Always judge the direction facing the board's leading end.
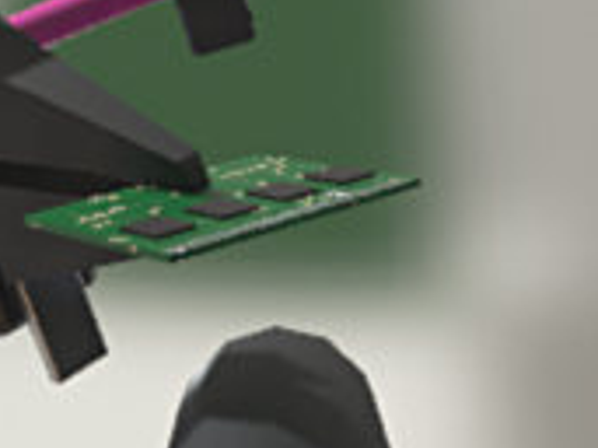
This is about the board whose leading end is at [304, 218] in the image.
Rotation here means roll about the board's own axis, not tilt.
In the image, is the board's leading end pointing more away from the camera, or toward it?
Toward
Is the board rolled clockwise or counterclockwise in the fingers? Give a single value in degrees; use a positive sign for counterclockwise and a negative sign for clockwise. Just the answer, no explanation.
-14
